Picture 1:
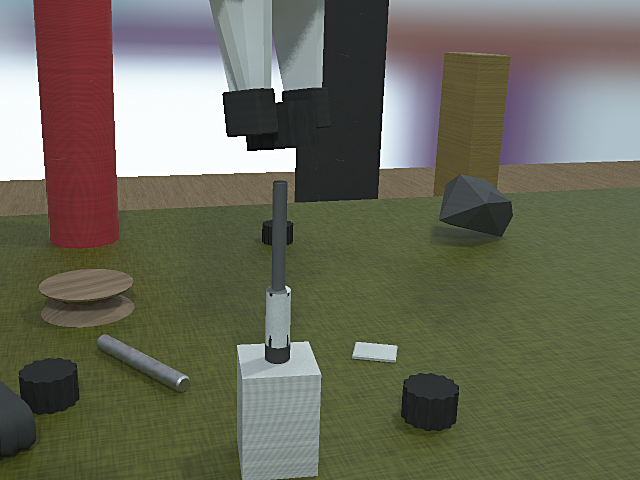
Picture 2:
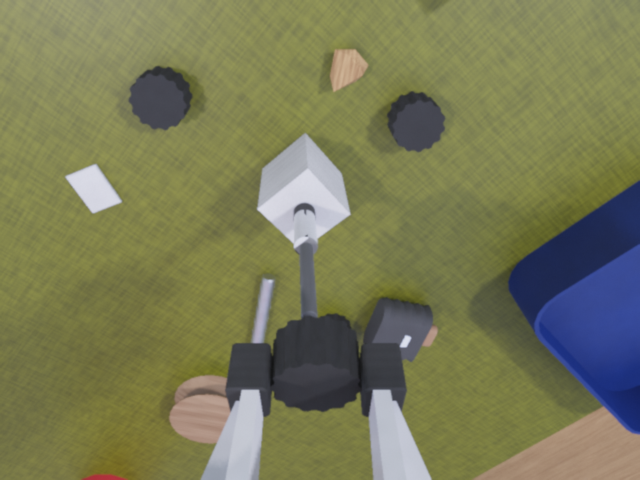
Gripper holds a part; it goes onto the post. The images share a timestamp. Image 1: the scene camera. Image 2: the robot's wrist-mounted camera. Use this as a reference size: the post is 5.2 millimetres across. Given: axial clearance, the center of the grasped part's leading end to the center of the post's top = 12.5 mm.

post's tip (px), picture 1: (280, 181)
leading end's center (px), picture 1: (282, 147)
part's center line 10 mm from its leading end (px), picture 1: (279, 118)
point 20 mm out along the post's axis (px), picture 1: (281, 125)
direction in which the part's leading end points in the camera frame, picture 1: [0.09, 0.98, 0.17]
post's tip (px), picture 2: (309, 317)
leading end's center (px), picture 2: (315, 342)
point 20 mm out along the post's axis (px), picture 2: (311, 366)
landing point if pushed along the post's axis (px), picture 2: (314, 313)
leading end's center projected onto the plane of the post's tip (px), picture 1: (282, 182)

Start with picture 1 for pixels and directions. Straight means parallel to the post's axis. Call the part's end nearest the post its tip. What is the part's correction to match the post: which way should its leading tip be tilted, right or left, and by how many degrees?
Left, 6 degrees

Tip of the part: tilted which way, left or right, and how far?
6° to the right

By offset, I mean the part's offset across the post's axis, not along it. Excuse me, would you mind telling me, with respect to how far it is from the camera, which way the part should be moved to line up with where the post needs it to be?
Farther from the camera

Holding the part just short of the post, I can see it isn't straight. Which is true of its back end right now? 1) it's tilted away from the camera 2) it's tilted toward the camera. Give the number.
1

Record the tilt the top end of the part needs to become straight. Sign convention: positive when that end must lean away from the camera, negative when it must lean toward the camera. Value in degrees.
-7°
